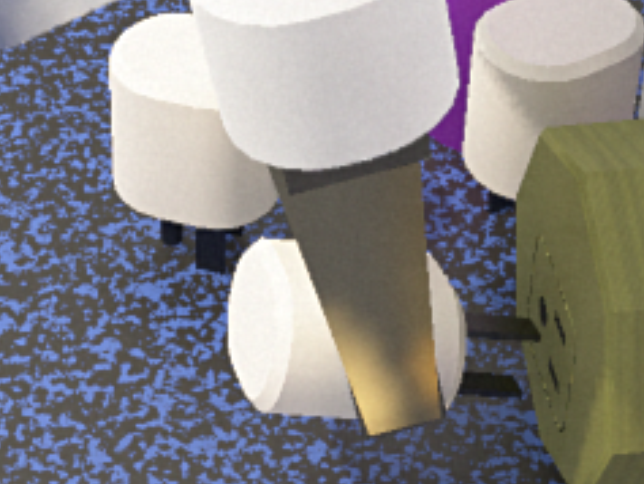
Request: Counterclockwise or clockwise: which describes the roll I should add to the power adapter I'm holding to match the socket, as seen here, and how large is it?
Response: Clockwise, 13.0°.

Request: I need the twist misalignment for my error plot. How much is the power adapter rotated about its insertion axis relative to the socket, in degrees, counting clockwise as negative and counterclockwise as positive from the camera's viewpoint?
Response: 13.0°

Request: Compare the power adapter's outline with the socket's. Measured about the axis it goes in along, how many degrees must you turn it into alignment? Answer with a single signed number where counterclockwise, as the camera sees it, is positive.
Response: -13.0 degrees

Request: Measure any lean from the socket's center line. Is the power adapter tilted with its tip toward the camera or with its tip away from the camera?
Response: It's tilted 11.2° with its tip away from the camera.

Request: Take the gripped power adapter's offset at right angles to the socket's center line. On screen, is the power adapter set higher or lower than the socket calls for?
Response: lower

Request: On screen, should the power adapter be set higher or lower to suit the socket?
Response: higher

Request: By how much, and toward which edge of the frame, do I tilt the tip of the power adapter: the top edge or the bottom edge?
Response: 9.1° toward the top edge
